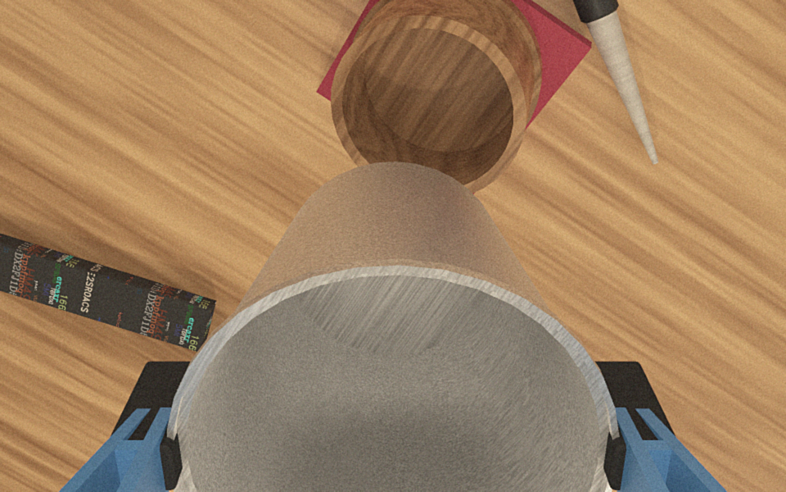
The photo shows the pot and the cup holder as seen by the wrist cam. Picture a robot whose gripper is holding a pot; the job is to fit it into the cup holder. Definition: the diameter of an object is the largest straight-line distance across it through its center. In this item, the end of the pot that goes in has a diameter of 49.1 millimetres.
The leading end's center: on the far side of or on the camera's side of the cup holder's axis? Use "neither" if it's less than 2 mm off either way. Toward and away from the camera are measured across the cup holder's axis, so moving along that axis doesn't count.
neither

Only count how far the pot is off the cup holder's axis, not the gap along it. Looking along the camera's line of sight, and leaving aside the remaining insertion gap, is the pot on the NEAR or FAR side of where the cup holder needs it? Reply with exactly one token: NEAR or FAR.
FAR

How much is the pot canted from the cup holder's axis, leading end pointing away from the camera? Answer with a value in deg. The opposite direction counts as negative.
12

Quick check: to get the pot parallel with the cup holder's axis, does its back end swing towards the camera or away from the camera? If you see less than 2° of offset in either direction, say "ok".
away
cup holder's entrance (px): (426, 113)
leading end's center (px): (393, 264)
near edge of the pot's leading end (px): (431, 168)
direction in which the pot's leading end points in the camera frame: [0.00, -0.43, 0.90]
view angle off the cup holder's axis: 27°
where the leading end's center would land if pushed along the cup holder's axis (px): (448, 126)
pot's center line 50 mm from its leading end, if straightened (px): (329, 422)
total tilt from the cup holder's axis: 15°
